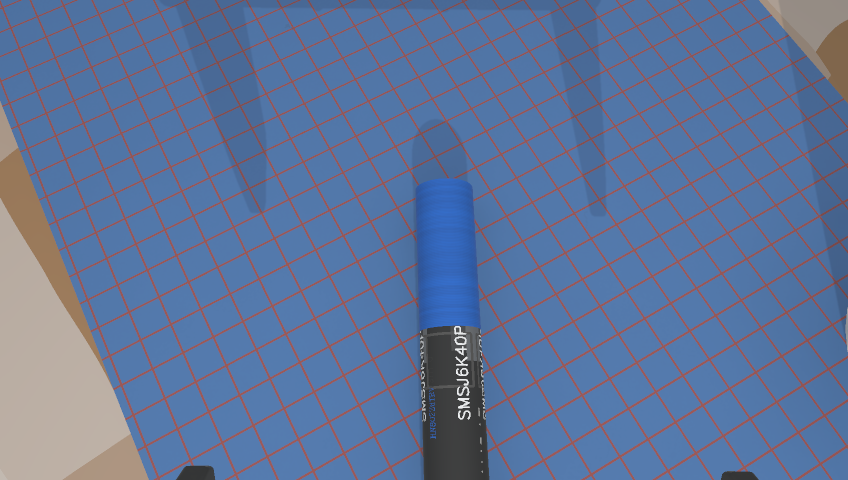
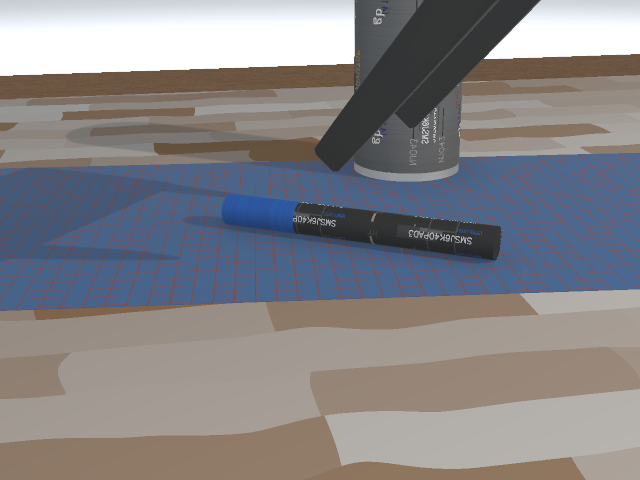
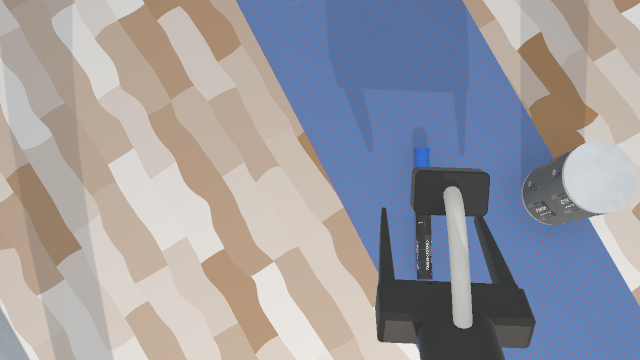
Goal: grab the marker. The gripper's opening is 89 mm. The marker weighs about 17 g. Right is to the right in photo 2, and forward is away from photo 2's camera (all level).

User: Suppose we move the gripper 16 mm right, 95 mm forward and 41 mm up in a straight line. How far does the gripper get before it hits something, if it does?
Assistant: About 69 mm
